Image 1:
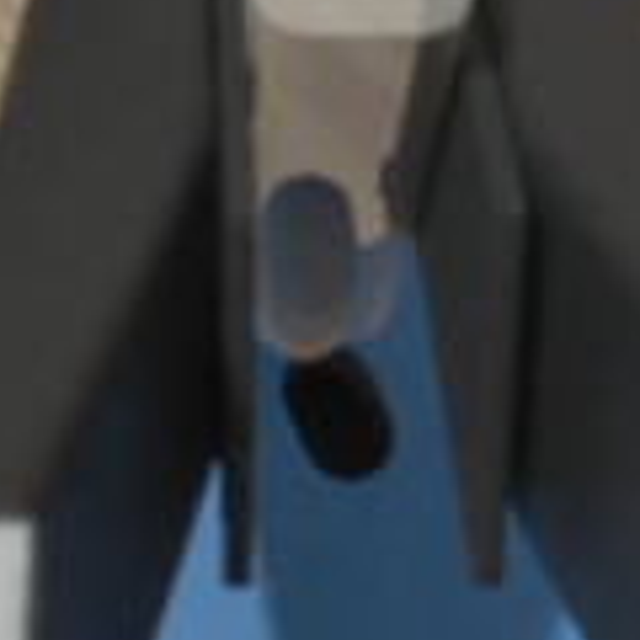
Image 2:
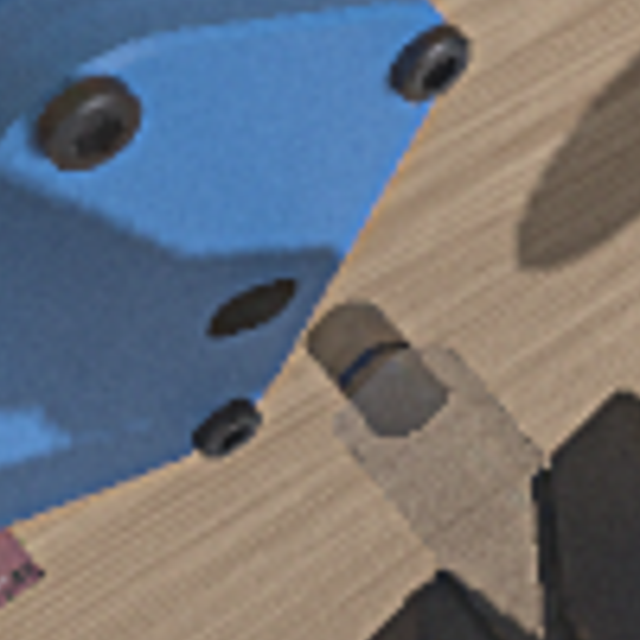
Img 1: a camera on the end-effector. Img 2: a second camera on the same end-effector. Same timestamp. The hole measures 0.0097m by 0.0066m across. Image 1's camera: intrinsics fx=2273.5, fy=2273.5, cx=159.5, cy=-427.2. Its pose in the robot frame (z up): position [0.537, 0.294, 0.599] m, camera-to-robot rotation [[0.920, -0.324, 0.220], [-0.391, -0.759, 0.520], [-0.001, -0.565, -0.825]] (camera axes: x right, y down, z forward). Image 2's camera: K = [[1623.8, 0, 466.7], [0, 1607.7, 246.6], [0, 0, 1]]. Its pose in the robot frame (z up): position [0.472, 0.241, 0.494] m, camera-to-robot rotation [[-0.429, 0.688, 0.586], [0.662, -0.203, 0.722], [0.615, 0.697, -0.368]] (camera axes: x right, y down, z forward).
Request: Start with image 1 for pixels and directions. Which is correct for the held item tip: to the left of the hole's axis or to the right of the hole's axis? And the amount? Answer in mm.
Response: 4.0 mm left
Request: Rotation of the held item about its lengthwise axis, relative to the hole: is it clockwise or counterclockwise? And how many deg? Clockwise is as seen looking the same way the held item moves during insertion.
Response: 23° clockwise
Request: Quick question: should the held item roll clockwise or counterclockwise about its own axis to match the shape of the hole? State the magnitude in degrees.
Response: 23° counterclockwise
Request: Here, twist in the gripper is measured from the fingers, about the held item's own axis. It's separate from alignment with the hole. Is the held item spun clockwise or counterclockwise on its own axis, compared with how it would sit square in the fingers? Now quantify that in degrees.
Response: 0°
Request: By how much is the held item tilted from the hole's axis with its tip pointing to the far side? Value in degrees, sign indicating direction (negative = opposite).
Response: -1
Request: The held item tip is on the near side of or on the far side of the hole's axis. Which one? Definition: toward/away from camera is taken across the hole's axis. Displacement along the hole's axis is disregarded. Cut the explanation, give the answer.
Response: Far side
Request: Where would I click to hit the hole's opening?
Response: (337, 410)
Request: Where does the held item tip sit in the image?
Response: (301, 294)
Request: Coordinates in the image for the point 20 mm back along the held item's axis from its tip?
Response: (317, 190)
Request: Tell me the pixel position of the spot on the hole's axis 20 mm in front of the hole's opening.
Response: (358, 326)
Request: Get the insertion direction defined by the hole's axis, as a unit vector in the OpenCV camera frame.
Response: [0.00, 0.56, 0.83]
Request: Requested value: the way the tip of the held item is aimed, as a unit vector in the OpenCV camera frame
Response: [0.00, 0.58, 0.81]
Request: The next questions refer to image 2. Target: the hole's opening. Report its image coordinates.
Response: (253, 308)
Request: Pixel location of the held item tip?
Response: (339, 324)
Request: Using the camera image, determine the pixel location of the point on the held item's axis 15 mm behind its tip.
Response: (445, 450)
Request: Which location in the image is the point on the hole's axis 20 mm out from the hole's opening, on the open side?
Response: (393, 483)
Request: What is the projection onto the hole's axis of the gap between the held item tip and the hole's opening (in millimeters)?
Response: 4.0
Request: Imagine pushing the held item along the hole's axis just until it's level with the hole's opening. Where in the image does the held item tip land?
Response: (313, 292)
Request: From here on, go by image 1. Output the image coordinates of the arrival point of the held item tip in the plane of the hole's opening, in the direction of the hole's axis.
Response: (298, 311)
